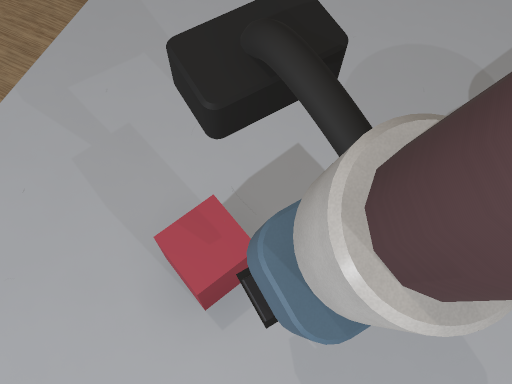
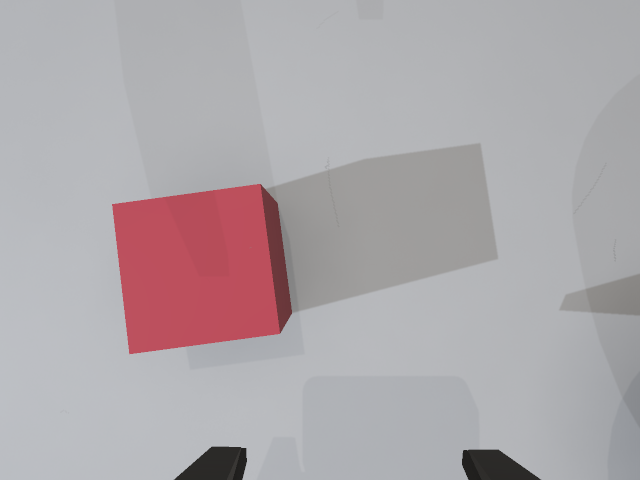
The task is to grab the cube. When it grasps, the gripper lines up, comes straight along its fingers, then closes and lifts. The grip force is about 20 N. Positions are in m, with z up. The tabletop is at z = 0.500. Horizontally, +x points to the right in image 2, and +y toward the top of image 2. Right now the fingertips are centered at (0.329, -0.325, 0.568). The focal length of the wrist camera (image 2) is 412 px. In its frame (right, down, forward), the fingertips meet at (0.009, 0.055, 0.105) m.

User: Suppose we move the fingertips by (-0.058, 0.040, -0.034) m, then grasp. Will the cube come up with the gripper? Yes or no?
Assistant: No

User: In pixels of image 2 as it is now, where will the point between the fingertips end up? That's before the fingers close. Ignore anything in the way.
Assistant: (177, 287)

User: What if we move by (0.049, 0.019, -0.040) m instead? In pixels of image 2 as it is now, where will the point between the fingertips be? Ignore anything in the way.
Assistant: (485, 345)

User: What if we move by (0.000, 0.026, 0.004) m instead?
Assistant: (355, 356)
